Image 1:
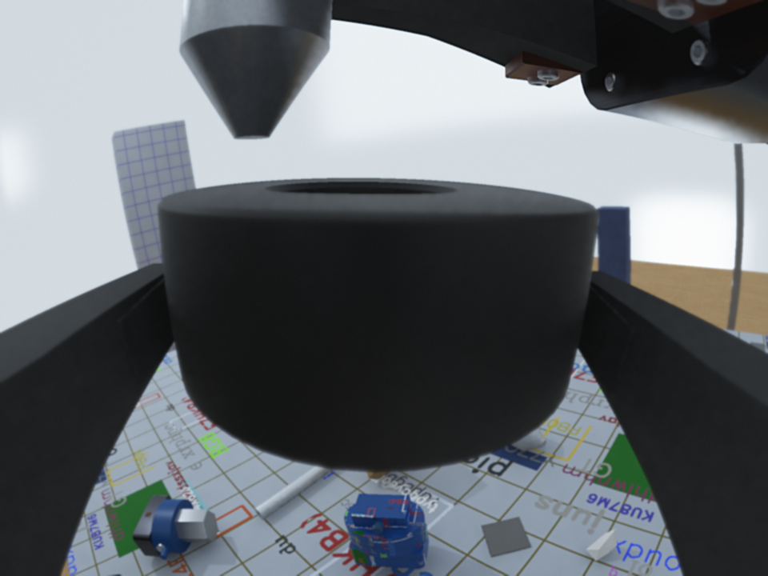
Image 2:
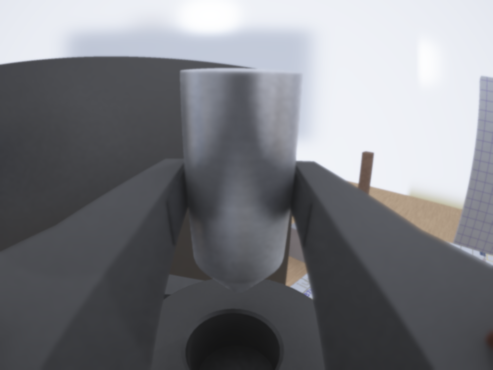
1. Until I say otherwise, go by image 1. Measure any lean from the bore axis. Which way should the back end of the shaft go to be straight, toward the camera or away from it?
Toward the camera, by 2°.

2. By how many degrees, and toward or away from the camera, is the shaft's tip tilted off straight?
2 degrees, toward the camera.

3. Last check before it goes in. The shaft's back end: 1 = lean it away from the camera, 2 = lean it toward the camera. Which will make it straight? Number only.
2

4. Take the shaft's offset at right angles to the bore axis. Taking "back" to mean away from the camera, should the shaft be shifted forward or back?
forward

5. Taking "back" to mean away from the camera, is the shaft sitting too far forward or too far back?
too far back

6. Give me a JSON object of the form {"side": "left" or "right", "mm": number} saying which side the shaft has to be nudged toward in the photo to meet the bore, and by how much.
{"side": "right", "mm": 20}

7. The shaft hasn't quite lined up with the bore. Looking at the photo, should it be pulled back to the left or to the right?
It should be pulled back to the right.
